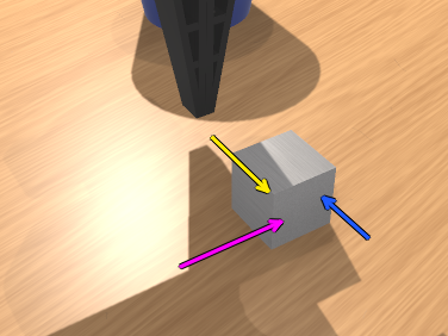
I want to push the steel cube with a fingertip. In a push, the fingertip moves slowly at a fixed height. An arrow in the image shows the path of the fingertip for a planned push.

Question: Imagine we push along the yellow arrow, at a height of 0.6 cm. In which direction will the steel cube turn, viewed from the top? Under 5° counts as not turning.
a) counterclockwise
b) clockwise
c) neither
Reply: c
